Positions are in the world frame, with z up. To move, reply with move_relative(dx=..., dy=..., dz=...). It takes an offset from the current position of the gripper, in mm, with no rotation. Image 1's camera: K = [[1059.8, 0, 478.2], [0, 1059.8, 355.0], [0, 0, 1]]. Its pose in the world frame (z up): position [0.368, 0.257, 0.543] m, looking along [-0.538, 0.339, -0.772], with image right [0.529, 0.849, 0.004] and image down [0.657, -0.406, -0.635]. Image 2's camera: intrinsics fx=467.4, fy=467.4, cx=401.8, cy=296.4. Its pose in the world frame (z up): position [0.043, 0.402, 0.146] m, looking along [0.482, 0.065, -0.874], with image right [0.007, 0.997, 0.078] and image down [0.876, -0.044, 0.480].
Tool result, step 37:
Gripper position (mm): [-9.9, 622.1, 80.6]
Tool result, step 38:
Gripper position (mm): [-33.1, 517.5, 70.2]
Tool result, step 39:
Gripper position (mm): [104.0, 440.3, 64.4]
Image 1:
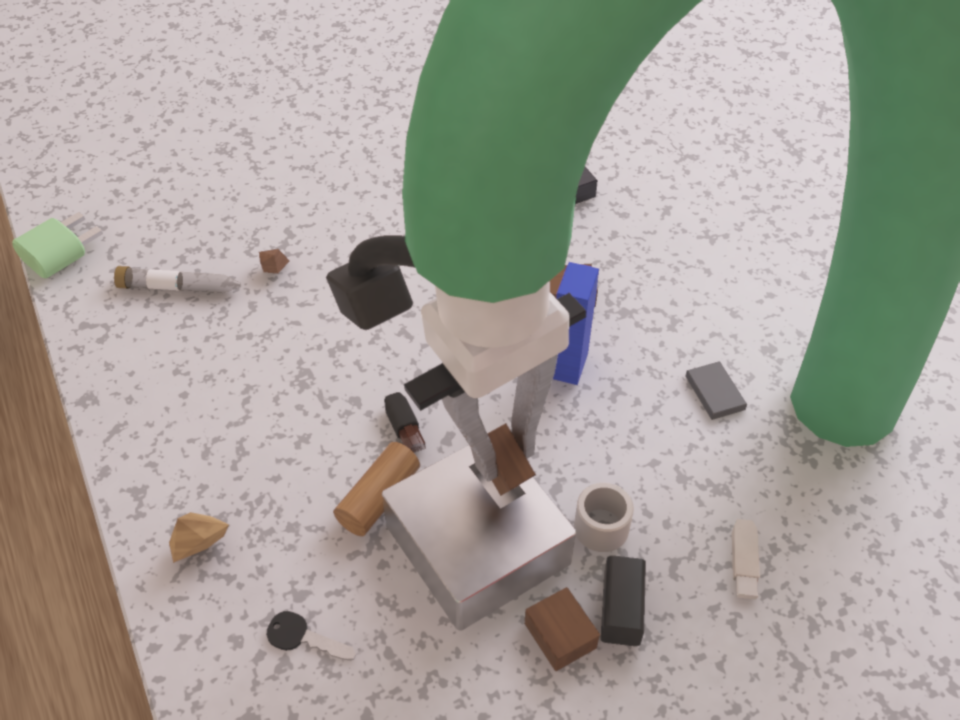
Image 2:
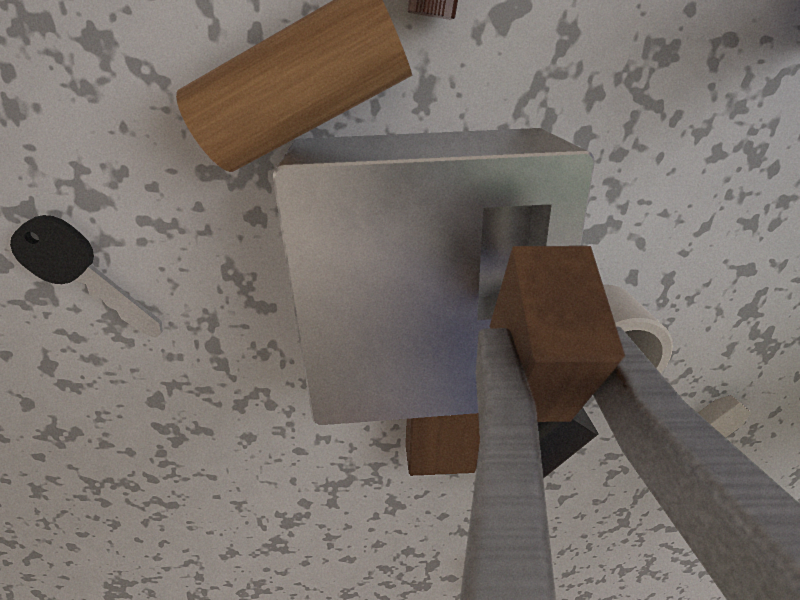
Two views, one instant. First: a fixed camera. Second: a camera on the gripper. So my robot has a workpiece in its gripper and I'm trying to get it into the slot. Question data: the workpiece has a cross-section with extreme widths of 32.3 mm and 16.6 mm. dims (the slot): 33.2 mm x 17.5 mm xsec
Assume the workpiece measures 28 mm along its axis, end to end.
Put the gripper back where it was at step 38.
move_relative(dx=-137.1, dy=77.2, dz=5.8)
